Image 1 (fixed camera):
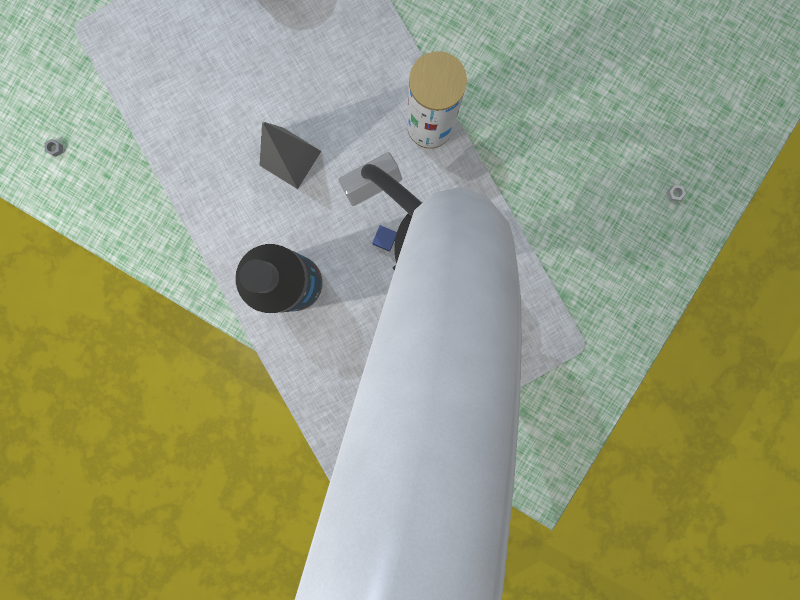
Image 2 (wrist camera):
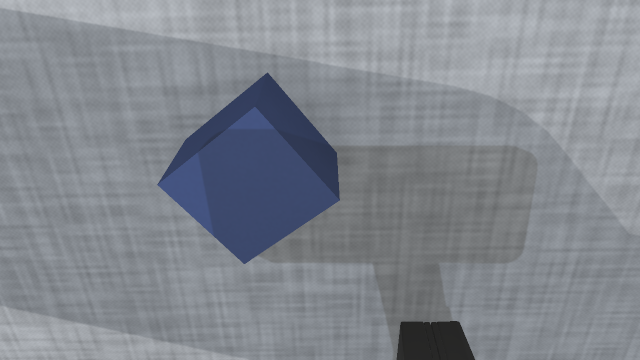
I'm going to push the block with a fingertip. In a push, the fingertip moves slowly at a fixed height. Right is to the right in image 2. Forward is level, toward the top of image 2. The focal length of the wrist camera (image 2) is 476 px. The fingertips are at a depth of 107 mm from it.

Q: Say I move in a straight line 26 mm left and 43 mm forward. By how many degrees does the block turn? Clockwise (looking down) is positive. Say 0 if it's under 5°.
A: -42

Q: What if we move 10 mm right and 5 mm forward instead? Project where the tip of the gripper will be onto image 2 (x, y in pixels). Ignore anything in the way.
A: [475, 334]

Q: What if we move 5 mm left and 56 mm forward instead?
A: [428, 118]

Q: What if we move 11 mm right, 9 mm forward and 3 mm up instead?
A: [486, 330]
